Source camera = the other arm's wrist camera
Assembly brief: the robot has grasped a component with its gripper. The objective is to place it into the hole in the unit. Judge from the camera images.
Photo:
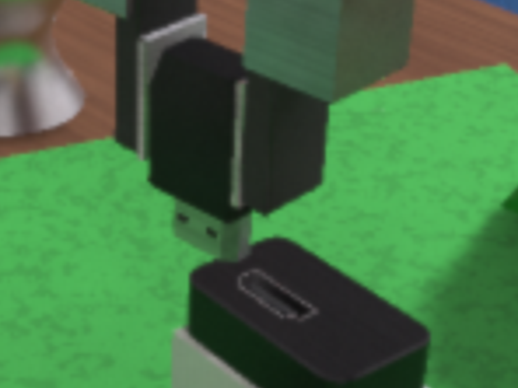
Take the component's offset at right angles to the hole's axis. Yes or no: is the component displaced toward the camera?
Yes
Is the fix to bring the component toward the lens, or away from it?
Away from the lens, 3.7 mm.
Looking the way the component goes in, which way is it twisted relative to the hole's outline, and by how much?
Counterclockwise, 8°
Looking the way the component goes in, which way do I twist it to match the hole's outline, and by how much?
Clockwise, 8°
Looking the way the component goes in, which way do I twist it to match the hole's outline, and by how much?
Clockwise, 8°
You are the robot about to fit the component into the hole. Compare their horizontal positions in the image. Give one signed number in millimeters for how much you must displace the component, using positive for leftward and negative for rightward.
-10.9 mm
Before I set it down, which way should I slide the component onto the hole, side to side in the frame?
Right
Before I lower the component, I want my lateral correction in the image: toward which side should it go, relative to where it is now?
The right.
